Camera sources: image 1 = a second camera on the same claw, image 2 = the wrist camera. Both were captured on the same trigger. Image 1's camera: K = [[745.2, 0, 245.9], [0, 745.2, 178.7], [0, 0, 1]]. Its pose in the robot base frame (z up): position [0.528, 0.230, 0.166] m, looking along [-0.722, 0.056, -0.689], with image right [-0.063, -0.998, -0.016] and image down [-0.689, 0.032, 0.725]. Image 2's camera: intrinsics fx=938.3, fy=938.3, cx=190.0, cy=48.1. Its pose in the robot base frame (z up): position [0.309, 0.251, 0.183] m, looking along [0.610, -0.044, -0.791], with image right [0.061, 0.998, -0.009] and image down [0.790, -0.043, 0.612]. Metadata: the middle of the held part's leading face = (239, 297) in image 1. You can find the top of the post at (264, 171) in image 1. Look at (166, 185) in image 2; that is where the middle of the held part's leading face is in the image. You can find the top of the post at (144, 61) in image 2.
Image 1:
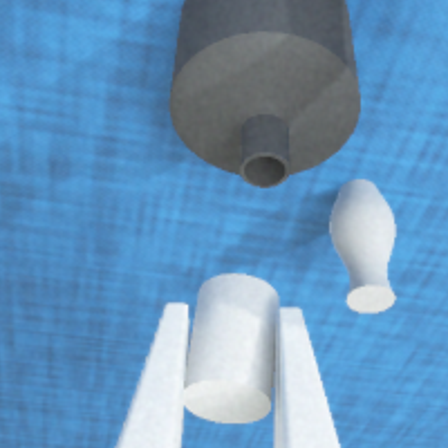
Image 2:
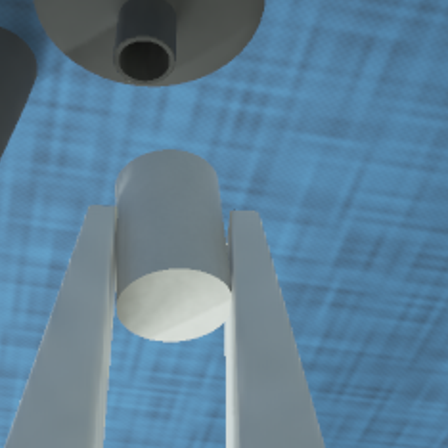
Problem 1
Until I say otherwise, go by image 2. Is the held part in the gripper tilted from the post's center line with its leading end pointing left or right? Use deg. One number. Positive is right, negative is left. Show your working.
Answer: Leading end at (166, 185)
20 mm back along its center line: (174, 295)
If it were straight, that would be at (162, 295)
The difference has a component of 11.8 px right
At about 7.56 px/mm, that's 11.8 / 7.56 = 1.6 mm
Its rear end leans asin(1.6 / 20) = 5° that way, so its leading end points left
So: -5
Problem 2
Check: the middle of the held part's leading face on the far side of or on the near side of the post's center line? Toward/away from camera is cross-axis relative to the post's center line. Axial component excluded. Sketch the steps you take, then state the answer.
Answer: Image 2: leading end at (166, 185), post at (144, 61)
Image 1: leading end at (239, 297), post at (264, 171)
Let g be the gap along the axis, d the offset away from image 2's camera, and s the offset to the right in image 2
s ≈ 4.8 mm
In image 2 it looks 18.2 mm out along the axis: 0.62 g + 0.78 d - 0.02 s = 18.2
In image 1 it looks 23.9 mm out along the axis: 0.72 g - 0.69 d - 0.06 s = 23.9
Solving: g = 31.8 mm, d = -1.8 mm
So: near side
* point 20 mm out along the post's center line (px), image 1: (265, 243)
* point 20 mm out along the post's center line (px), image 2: (138, 138)
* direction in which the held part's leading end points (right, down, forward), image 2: [-0.07, -0.62, 0.78]
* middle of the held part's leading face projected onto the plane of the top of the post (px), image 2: (172, 53)
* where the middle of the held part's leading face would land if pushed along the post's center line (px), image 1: (242, 176)
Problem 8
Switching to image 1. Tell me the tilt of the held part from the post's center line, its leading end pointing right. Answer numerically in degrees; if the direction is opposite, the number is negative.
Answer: 4
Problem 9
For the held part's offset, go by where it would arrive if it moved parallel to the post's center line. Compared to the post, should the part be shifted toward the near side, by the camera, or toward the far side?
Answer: Toward the near side, 1.7 mm.
